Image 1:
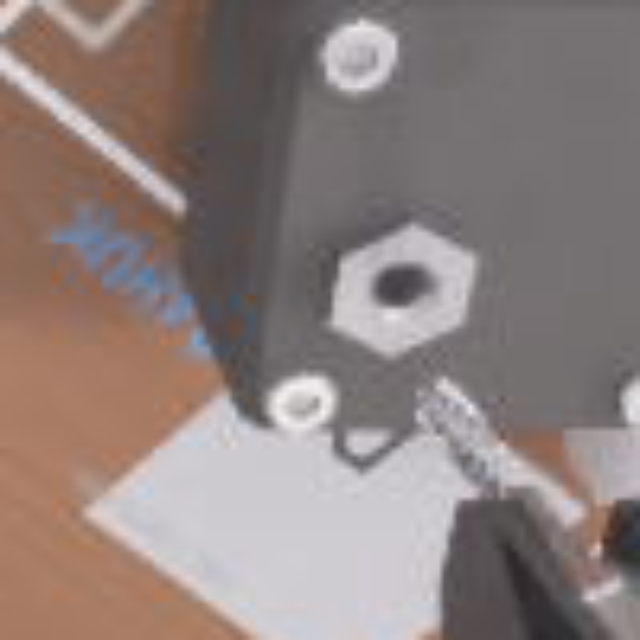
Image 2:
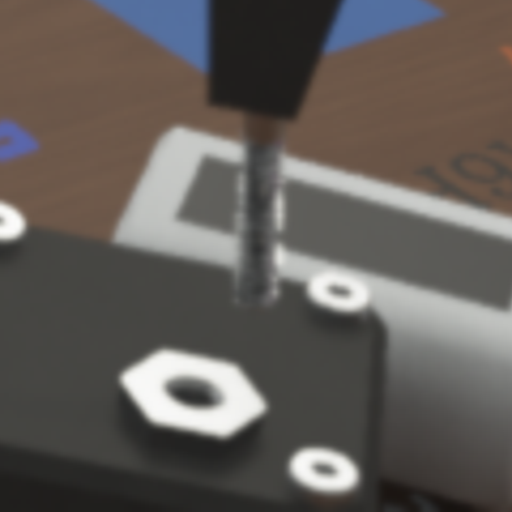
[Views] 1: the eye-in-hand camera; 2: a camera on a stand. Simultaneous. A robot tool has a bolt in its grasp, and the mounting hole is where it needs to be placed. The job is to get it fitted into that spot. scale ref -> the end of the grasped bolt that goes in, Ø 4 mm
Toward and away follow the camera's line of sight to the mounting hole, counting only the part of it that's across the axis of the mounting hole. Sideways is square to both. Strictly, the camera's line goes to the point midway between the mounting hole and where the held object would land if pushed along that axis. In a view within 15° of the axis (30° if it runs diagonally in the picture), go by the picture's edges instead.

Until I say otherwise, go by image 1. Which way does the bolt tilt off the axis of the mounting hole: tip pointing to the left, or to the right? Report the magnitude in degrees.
Left, 4 degrees
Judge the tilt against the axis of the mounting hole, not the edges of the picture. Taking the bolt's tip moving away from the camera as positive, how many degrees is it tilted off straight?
7°
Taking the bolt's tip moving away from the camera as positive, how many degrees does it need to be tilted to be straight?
-7°
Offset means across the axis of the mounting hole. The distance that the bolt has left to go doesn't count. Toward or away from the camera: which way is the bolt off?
Away from the camera
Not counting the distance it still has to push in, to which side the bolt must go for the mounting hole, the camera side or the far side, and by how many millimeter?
To the camera side, 3.0 mm.
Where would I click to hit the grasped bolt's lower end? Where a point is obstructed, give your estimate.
(436, 401)
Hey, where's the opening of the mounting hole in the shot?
(402, 291)
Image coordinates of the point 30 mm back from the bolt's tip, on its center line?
(597, 608)
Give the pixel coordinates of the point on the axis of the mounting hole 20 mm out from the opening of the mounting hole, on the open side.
(487, 428)
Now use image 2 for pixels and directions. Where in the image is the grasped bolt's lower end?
(255, 299)
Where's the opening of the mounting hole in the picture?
(193, 392)
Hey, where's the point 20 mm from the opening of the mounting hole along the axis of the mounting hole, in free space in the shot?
(232, 206)
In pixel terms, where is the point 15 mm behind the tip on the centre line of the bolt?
(262, 154)
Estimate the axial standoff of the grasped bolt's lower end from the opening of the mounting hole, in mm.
11.1 mm
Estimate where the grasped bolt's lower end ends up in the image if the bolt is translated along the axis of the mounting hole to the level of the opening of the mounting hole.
(233, 402)
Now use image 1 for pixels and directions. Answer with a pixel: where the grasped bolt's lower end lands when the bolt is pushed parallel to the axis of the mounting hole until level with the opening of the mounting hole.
(393, 328)
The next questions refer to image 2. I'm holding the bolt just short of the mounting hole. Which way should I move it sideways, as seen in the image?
Left.
